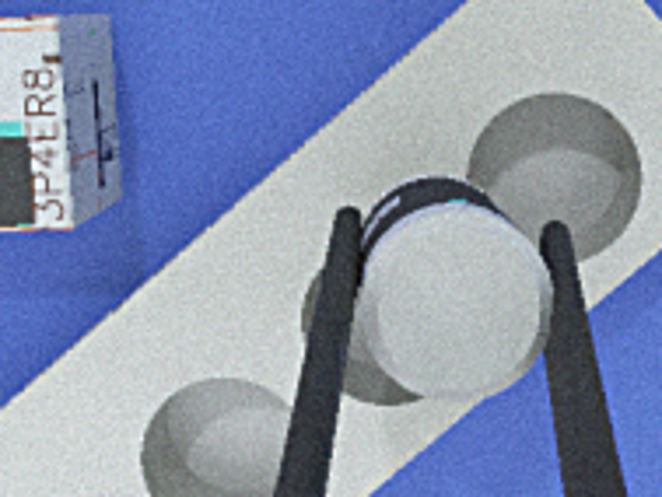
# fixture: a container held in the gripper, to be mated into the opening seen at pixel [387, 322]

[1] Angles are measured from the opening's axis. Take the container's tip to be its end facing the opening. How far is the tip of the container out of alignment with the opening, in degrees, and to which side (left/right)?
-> 4 degrees, left
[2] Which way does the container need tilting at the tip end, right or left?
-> Right
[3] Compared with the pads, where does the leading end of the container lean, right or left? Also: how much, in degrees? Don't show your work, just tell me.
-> left, 4°
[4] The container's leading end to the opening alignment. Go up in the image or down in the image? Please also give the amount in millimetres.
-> down, 12.7 mm
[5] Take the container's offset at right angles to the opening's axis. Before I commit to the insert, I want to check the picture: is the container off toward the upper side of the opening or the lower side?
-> It's off toward the upper side in the picture.
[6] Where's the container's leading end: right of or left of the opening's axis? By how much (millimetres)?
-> right, 7.0 mm
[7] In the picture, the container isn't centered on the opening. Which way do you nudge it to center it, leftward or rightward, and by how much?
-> Leftward, 7.0 mm
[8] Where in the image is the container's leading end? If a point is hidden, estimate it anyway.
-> (432, 247)
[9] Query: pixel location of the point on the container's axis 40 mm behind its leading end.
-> (457, 306)
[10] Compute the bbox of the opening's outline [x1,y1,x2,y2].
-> [301, 237, 474, 405]
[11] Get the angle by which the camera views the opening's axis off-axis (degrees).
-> 15°
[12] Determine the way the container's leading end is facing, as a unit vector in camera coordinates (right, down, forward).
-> [-0.07, -0.09, 0.99]
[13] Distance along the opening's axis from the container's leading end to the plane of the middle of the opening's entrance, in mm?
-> 4.4 mm
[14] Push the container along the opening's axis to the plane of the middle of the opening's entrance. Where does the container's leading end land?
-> (432, 241)
